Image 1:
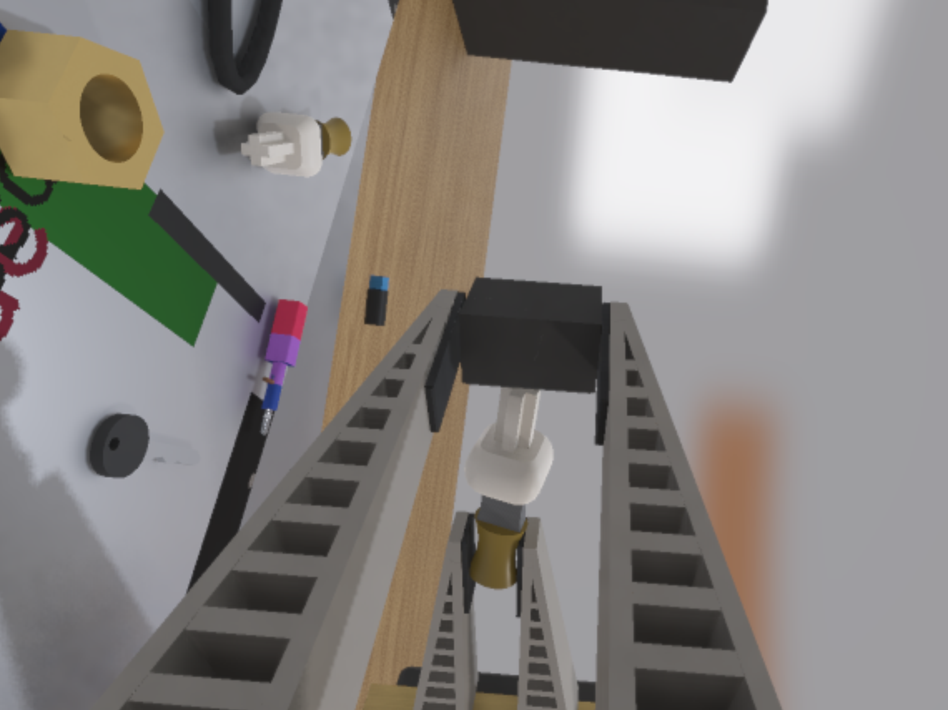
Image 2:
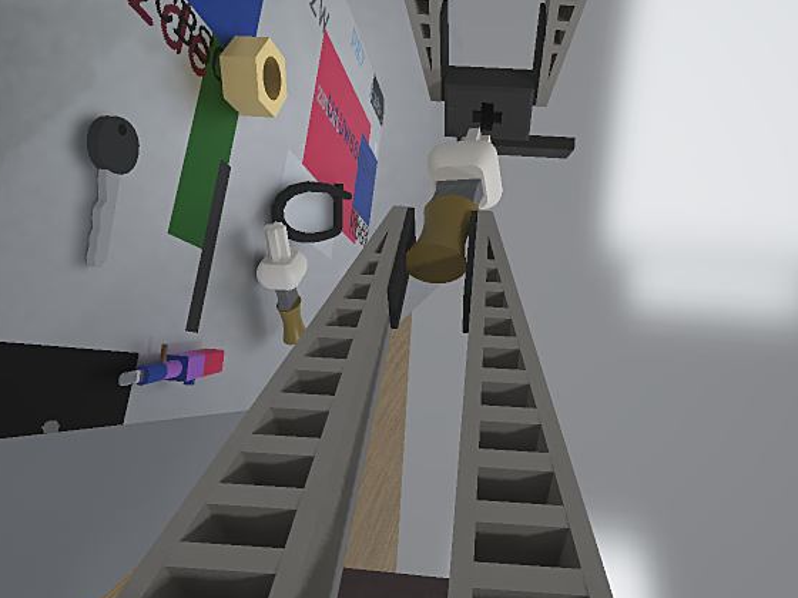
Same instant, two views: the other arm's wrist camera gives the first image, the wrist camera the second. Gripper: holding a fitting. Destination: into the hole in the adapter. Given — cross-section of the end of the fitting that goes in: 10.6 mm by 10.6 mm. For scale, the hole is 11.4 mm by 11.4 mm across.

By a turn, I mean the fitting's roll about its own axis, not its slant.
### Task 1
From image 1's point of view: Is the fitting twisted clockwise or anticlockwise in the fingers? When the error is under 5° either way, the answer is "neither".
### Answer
Clockwise
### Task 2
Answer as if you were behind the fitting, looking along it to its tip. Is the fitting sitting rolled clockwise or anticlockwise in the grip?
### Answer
Anticlockwise
